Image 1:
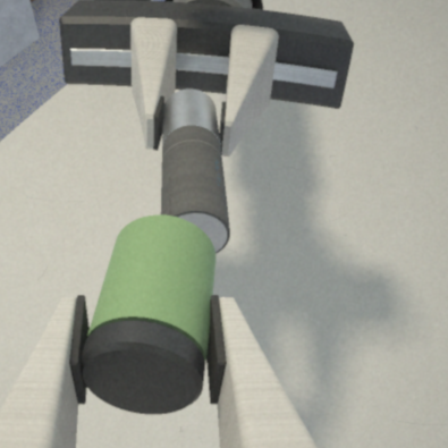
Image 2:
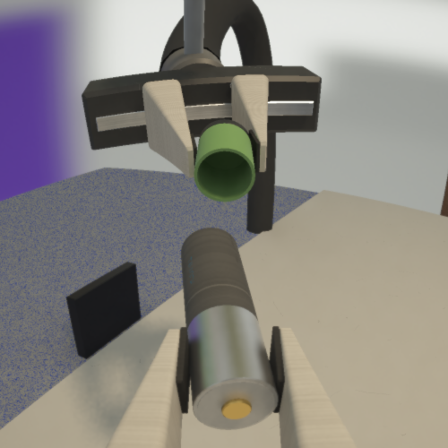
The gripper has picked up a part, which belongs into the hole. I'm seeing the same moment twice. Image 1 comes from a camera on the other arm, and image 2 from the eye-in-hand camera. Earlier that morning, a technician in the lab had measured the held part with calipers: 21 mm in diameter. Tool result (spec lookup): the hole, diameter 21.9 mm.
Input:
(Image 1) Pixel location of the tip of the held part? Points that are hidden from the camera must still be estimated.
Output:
(195, 236)
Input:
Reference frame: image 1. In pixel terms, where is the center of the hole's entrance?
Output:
(164, 255)
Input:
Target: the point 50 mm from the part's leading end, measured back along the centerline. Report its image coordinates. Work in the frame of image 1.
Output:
(191, 139)
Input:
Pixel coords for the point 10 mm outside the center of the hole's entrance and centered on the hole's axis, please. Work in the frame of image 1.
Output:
(170, 228)
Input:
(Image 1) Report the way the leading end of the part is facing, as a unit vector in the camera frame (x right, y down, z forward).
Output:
[-0.03, 0.80, -0.60]
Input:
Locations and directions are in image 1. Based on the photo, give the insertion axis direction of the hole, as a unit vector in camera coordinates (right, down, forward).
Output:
[-0.15, 0.73, -0.66]
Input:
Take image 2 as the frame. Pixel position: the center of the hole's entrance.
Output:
(224, 175)
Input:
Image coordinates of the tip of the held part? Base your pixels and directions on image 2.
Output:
(209, 251)
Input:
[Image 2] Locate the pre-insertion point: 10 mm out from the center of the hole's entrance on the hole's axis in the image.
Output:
(224, 187)
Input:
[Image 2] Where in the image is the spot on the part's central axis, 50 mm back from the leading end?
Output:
(226, 348)
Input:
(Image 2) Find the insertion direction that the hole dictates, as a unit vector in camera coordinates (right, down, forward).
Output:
[0.00, -0.74, 0.68]
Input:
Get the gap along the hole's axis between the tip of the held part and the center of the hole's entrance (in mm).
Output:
28.0 mm
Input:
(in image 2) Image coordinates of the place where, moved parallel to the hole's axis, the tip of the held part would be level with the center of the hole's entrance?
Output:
(211, 212)
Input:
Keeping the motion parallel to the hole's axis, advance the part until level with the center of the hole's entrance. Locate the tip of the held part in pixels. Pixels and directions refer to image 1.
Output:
(185, 306)
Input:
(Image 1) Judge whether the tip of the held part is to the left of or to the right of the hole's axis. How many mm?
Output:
Right, 7.2 mm
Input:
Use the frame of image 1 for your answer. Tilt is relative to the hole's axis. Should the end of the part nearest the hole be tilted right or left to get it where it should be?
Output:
left
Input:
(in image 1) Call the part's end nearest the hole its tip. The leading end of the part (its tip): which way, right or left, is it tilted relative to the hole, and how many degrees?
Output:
Right, 7°
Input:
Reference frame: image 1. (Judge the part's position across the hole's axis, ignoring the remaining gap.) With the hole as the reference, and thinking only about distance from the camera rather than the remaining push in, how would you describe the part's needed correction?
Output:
Closer to the camera
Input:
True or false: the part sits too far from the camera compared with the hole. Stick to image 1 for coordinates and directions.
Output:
True
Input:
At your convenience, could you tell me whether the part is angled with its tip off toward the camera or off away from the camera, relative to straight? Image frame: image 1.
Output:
Away
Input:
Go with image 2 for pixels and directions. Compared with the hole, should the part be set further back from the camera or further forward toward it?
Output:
Further forward
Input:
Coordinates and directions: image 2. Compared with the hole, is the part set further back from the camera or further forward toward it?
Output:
Further back
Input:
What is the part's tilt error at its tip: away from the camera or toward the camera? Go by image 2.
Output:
The tip is off by 5° away from the camera.
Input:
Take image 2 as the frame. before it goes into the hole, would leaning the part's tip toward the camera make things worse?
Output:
no
